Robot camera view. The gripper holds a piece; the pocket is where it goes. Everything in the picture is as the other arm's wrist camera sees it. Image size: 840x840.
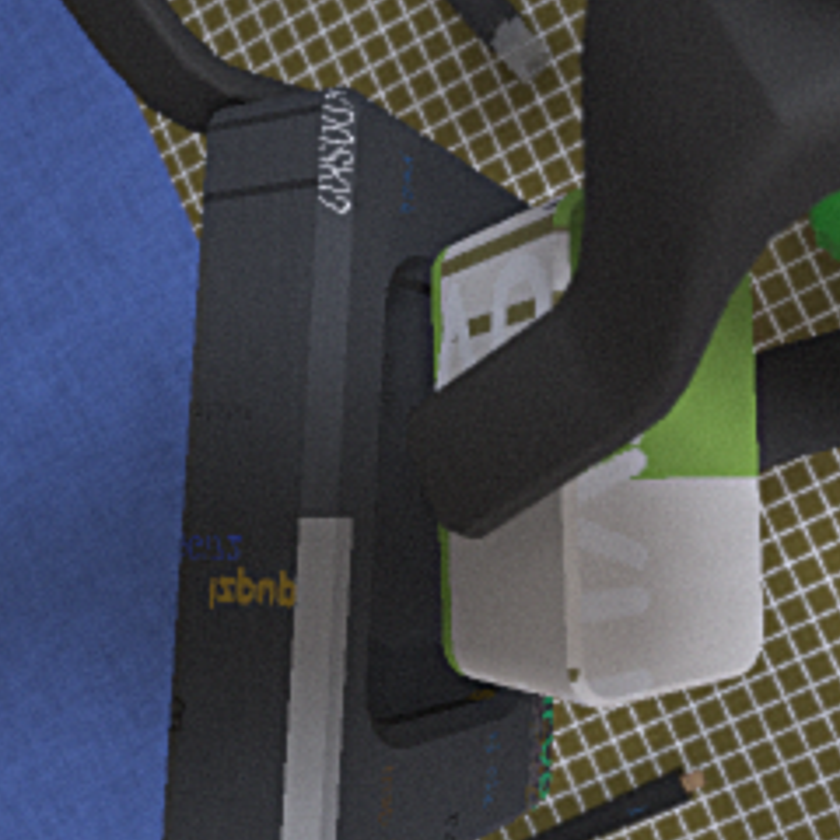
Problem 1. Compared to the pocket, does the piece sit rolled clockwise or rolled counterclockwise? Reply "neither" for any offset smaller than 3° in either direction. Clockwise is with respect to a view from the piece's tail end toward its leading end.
counterclockwise
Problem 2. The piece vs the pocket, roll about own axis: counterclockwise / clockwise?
counterclockwise
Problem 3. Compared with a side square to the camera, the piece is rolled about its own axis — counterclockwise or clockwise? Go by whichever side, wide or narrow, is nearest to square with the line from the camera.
clockwise
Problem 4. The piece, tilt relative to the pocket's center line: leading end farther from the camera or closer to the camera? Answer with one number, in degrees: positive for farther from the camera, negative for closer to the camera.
25.4
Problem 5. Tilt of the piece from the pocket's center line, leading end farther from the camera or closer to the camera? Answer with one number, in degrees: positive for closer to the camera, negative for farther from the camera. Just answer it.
-25.4
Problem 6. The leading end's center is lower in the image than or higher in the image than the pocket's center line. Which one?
higher
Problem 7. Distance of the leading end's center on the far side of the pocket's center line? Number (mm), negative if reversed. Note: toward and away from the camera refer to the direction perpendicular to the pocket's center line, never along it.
2.8
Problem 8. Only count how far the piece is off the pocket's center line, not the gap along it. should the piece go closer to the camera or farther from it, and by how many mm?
closer to the camera, 2.8 mm
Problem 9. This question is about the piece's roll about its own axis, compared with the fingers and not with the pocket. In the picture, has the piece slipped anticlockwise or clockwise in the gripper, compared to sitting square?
anticlockwise
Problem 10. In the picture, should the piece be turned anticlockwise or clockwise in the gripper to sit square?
clockwise
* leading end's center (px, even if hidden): [534, 460]
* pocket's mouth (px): [468, 502]
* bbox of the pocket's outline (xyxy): [378, 264, 537, 736]
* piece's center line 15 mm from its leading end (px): [620, 452]
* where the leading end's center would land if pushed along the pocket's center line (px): [484, 460]
